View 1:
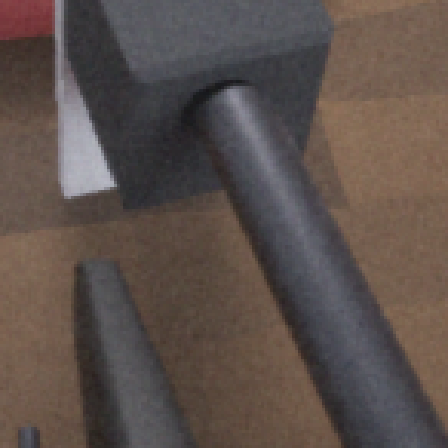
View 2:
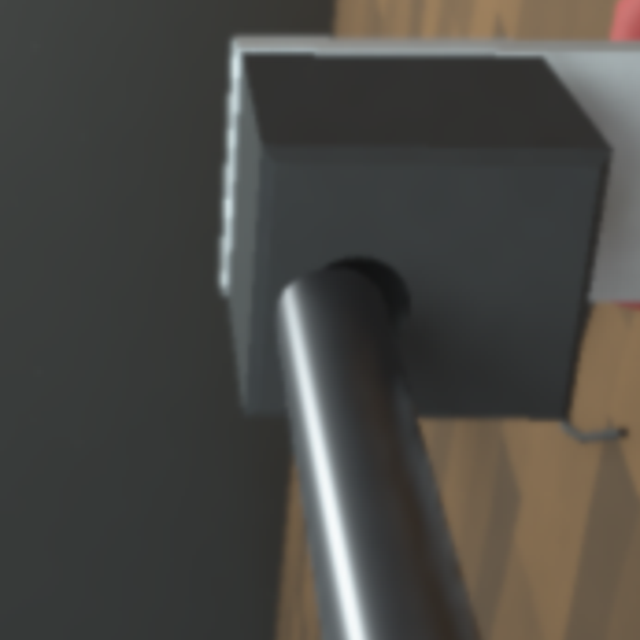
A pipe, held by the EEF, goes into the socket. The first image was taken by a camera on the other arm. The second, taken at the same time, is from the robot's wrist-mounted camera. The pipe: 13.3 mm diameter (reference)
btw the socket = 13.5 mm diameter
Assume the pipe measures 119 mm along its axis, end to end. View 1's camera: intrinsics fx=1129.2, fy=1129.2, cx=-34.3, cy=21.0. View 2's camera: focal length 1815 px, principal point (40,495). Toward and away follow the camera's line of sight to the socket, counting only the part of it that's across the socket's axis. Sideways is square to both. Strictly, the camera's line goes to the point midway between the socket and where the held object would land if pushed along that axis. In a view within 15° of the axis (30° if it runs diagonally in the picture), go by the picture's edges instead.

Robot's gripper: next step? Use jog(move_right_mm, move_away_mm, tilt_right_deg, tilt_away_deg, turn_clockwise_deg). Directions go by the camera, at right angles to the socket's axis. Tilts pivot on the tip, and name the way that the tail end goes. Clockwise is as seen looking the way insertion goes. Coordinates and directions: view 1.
jog(-1.5, 3.0, 0, 1, 0)
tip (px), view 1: (232,112)
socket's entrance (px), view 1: (219,105)
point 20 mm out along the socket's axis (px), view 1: (264,200)
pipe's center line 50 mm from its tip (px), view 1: (368,387)
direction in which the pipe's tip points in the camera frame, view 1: [-0.21, -0.70, 0.68]
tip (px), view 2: (331,319)
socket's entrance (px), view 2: (354,308)
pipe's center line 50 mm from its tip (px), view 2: (376,527)
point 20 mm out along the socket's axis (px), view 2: (374,378)
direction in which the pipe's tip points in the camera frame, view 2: [0.05, -0.48, 0.87]
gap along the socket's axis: 4.3 mm
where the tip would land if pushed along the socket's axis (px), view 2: (327,305)
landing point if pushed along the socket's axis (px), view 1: (222,93)
